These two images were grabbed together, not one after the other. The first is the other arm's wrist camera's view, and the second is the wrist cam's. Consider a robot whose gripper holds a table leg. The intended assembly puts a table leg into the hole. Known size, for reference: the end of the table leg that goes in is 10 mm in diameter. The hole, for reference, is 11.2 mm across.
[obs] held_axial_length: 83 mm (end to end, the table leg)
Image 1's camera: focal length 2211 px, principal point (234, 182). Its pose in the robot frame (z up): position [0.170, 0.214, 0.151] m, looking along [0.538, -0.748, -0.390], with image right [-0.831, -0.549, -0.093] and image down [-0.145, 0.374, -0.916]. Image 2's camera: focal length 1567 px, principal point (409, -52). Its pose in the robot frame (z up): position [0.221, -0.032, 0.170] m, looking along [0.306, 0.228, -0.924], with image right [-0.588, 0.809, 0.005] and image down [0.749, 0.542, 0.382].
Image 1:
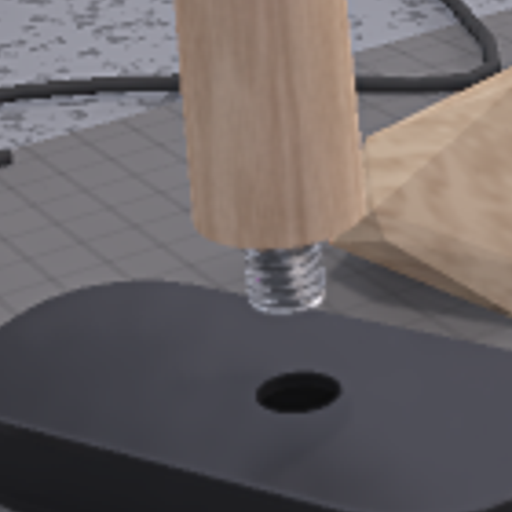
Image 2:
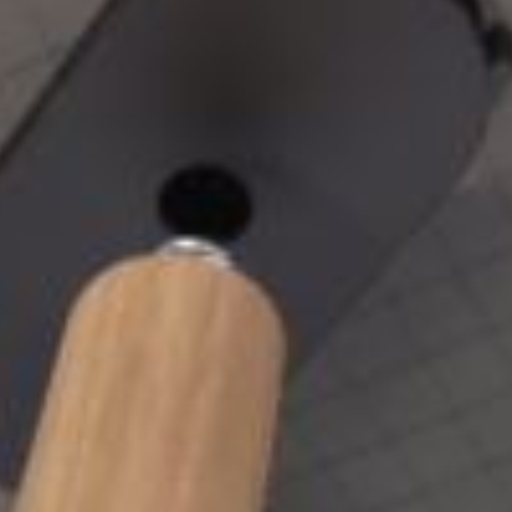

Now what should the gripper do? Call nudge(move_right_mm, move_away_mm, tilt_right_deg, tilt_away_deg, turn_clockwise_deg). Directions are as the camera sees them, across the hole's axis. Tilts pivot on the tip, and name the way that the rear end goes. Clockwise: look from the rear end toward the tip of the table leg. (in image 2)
nudge(-0.1, -0.3, 0, 0, 0)
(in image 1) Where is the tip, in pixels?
(287, 298)
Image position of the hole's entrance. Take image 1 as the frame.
(298, 392)
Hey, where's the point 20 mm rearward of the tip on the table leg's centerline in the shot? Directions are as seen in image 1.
(274, 153)
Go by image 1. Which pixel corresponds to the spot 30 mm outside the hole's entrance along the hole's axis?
(278, 179)
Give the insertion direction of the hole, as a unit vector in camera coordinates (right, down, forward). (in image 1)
[0.09, 0.92, 0.39]
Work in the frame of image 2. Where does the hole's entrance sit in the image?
(205, 206)
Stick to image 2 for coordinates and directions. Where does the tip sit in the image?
(190, 276)
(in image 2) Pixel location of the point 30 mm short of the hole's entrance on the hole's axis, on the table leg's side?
(169, 371)
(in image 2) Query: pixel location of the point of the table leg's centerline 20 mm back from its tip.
(165, 396)
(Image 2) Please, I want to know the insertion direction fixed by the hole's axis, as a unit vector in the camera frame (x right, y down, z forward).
[0.00, -0.38, 0.92]
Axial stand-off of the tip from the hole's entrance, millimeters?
13.5 mm
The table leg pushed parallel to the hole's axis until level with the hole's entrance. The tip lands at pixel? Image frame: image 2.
(205, 209)
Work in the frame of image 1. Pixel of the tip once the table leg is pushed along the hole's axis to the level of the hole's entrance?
(296, 392)
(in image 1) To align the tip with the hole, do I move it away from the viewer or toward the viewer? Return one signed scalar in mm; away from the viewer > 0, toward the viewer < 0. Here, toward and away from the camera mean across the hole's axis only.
0.0
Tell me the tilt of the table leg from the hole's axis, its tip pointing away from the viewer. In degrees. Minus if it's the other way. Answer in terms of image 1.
0
